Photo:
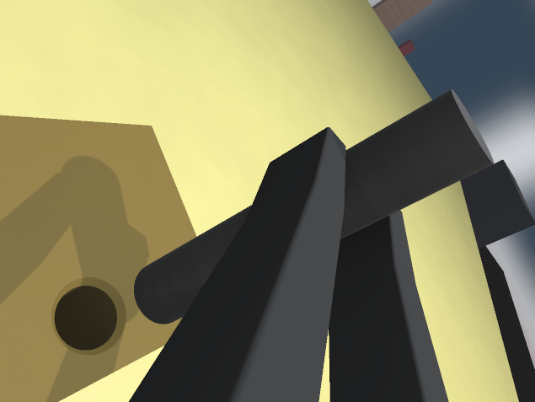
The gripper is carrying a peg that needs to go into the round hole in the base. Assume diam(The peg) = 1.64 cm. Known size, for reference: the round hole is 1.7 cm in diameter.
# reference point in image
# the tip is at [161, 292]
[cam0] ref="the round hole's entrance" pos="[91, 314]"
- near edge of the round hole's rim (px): [61, 330]
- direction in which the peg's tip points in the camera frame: [-0.81, 0.47, 0.36]
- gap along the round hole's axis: 17 mm
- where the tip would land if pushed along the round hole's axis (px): [120, 314]
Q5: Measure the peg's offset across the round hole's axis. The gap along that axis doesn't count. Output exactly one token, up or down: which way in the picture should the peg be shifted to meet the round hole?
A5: up
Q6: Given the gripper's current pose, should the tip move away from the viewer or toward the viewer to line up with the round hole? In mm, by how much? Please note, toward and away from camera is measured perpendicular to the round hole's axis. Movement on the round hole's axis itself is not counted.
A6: toward, 7 mm
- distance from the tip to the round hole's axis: 8 mm
